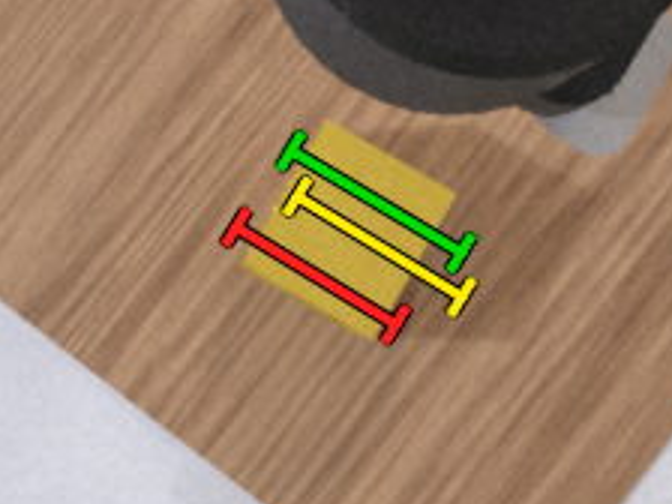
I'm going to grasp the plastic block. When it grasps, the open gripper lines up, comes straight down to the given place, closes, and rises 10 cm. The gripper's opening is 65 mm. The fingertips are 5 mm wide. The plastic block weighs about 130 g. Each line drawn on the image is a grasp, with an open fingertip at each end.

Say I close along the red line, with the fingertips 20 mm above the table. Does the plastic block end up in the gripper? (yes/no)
yes
